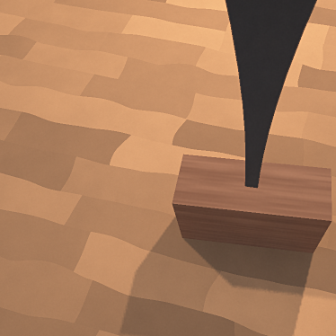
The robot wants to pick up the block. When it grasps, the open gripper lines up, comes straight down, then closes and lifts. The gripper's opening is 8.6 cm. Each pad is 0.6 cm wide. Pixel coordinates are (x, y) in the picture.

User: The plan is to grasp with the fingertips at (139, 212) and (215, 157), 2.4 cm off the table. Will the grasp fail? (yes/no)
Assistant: yes
